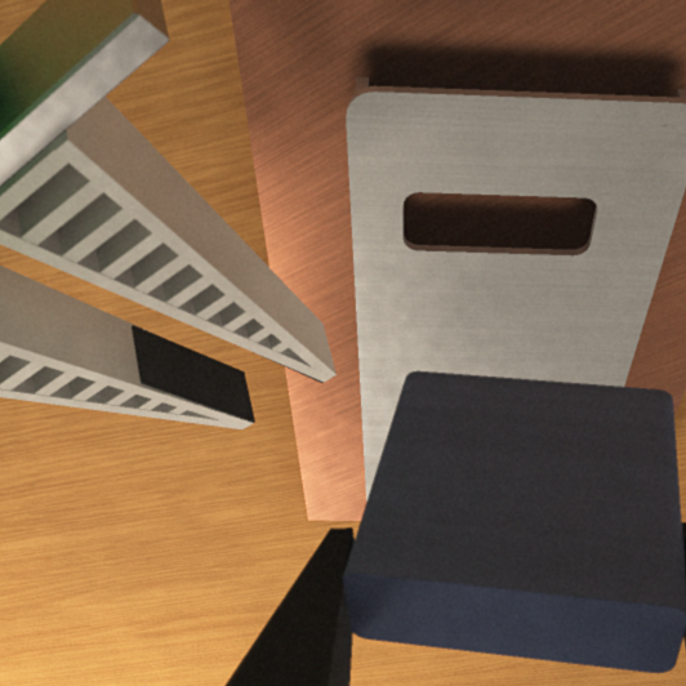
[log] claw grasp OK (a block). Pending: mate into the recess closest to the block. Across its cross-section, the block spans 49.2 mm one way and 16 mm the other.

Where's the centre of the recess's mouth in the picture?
(498, 225)
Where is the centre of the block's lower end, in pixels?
(534, 413)
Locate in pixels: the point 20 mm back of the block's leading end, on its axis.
(525, 487)
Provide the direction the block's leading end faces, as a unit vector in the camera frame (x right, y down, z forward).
[0.15, -0.67, 0.73]
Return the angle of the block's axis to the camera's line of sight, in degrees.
39
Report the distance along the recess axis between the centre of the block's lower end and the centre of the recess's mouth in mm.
88 mm
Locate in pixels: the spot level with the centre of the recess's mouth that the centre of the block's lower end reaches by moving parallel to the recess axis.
(510, 148)
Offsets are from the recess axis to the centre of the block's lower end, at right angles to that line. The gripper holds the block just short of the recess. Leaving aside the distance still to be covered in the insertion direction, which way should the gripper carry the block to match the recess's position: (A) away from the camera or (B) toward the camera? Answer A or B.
A
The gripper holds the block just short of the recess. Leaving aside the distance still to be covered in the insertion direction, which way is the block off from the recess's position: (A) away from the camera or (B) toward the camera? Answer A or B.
B
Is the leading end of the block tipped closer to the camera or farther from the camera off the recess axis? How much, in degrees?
11 degrees farther
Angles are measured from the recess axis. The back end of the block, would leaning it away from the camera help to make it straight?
Yes
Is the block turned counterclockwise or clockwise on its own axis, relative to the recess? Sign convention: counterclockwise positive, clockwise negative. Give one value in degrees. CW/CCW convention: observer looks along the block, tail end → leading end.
4
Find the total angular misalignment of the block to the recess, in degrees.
13
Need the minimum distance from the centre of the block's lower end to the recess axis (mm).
23
